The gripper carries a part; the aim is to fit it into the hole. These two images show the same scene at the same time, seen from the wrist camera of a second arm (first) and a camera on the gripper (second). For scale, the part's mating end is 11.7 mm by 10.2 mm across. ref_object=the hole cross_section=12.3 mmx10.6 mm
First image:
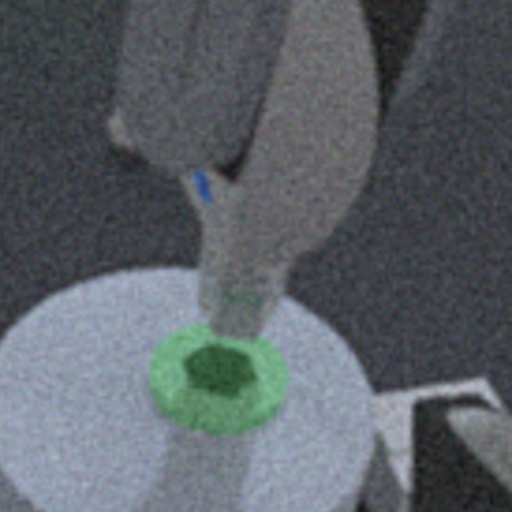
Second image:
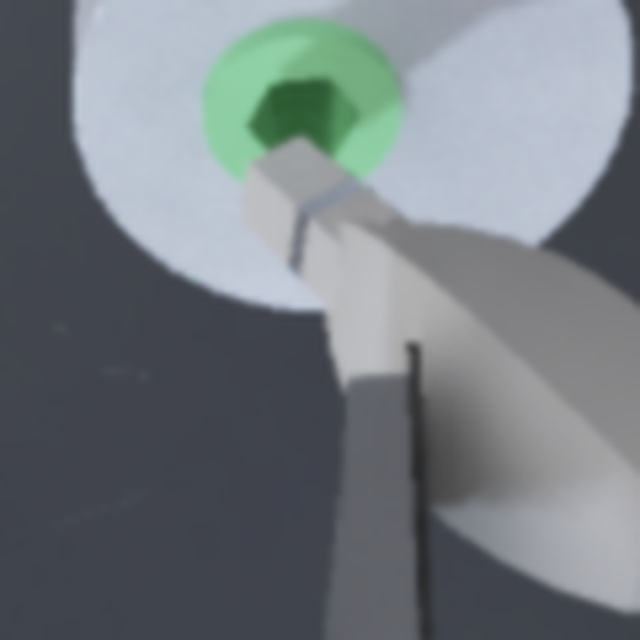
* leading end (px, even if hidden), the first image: (237, 308)
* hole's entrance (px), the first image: (219, 369)
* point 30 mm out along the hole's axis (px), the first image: (240, 206)
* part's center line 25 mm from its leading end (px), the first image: (251, 228)
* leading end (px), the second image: (290, 190)
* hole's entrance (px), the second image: (303, 120)
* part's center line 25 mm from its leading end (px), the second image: (394, 283)
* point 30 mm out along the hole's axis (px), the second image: (330, 322)
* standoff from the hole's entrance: 10.8 mm
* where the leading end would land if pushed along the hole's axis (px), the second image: (282, 124)
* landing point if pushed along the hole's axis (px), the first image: (229, 362)
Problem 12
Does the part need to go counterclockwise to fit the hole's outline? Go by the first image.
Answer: No
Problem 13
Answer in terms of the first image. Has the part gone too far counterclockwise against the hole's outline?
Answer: Yes
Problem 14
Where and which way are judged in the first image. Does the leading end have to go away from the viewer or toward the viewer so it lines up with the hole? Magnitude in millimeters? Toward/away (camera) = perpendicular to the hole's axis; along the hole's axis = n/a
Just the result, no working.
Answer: toward, 1.8 mm
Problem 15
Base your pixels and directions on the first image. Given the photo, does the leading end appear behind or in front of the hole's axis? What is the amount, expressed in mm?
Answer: behind, 1.8 mm
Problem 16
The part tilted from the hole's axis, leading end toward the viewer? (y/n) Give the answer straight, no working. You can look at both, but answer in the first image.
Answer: no
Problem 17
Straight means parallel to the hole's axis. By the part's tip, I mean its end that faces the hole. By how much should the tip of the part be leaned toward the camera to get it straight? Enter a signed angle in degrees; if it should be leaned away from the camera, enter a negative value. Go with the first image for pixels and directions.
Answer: 26°
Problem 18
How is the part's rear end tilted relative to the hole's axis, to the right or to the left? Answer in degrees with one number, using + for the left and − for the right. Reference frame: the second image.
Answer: -19
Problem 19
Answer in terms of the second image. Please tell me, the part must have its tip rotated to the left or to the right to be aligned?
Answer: To the right.
